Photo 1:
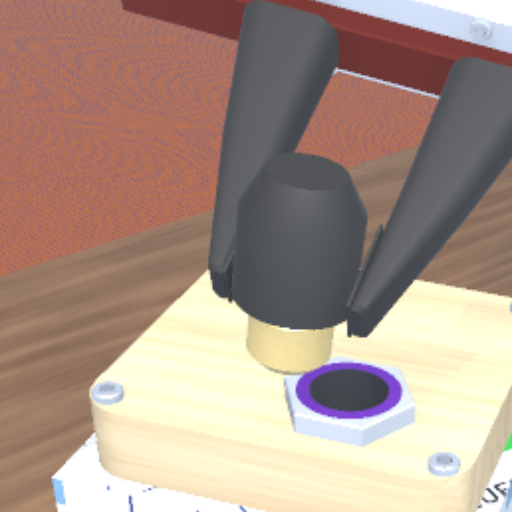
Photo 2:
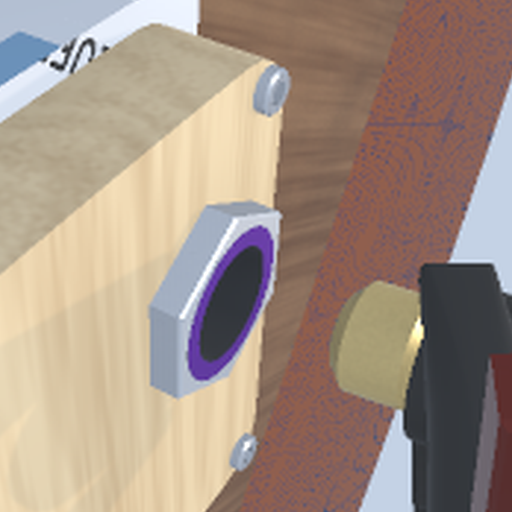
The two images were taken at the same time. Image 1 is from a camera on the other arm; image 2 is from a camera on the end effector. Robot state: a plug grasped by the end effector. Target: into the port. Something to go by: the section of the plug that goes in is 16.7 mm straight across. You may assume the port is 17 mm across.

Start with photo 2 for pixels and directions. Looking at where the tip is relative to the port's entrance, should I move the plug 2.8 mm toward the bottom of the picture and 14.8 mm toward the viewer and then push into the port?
Not yet. Swing the plug's rear end 4° toward the bottom of the picture and 5° away from the viewer, pivoting on its tip. Then make that move, and slide it straight in.

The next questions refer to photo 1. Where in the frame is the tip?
(287, 359)

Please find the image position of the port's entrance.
(349, 389)

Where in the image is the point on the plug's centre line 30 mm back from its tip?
(302, 221)

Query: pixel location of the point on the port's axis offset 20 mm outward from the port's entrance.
(349, 305)

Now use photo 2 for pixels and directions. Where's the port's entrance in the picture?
(232, 304)

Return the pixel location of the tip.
(347, 331)

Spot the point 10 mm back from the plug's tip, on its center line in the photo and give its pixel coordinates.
(411, 352)

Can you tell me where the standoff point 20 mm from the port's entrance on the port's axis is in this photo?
(367, 362)

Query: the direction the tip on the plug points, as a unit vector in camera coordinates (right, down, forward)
[-0.90, -0.24, 0.36]

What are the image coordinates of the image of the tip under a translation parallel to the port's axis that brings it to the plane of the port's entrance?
(272, 299)

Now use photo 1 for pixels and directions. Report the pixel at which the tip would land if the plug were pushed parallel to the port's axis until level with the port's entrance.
(289, 411)

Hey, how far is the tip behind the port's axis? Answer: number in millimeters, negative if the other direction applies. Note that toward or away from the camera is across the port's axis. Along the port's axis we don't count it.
-8.4

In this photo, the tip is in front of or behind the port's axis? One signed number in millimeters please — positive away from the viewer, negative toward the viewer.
-8.4
